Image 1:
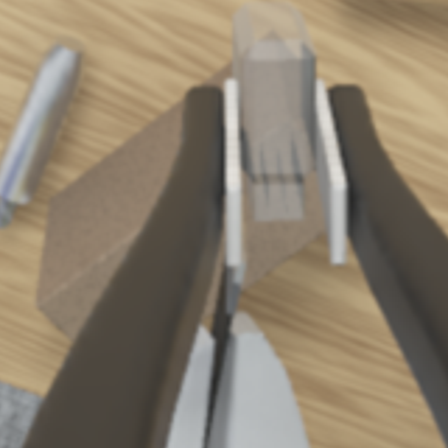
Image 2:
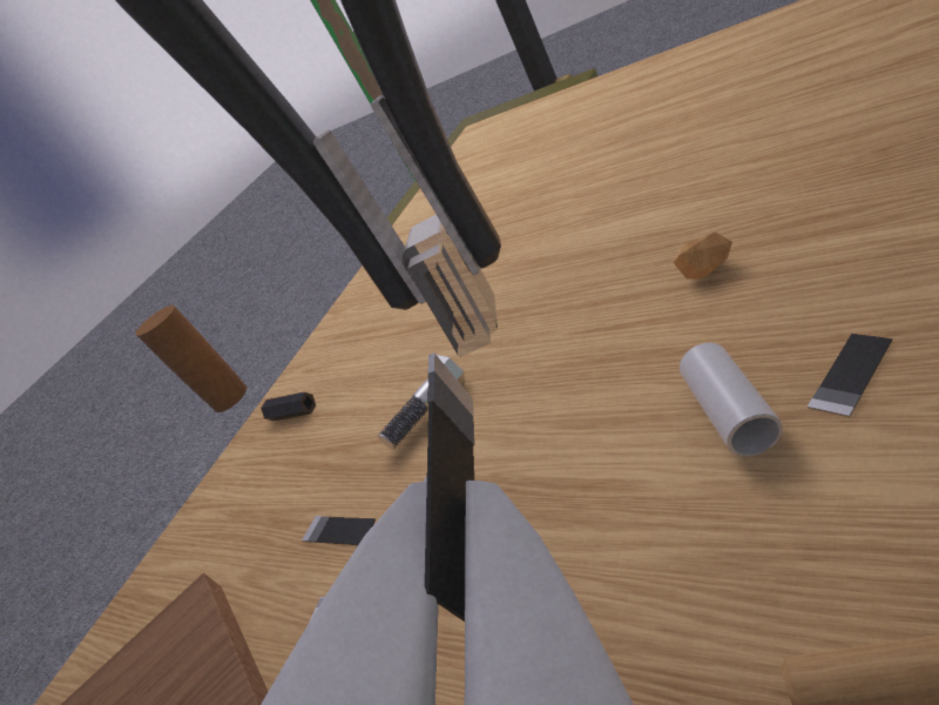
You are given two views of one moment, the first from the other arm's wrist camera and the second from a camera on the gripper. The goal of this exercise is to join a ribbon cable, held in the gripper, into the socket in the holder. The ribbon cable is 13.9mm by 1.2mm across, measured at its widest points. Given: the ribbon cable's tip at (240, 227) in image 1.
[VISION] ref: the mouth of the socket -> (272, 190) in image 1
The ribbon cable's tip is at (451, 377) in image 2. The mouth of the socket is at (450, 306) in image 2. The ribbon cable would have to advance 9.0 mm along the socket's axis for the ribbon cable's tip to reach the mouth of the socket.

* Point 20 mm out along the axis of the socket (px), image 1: (273, 327)
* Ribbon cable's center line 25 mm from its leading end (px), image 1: (216, 350)
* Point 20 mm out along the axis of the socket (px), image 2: (446, 358)
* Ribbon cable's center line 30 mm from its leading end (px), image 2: (453, 541)
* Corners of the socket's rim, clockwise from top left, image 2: (424, 274), (435, 268), (475, 337), (464, 343)
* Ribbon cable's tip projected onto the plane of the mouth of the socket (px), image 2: (452, 354)
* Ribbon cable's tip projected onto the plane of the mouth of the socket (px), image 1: (240, 167)
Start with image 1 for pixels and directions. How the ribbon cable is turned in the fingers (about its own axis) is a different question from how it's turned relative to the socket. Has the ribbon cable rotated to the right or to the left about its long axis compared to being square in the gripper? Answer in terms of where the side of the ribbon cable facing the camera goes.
Left
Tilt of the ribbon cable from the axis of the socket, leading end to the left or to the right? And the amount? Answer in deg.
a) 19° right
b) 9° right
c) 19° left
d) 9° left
b
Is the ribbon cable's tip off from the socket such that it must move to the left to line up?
No
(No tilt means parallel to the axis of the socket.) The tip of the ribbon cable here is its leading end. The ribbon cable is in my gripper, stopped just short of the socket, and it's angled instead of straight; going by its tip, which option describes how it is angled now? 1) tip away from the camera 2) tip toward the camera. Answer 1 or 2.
2
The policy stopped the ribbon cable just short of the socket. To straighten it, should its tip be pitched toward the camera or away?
Its tip should be pitched away from the camera.
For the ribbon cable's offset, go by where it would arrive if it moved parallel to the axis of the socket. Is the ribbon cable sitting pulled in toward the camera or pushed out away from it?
Pushed out away from the camera, 8 mm.
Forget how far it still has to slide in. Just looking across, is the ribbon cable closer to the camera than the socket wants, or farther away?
farther away
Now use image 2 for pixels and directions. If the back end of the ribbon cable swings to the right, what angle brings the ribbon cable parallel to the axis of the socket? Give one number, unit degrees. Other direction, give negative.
-3
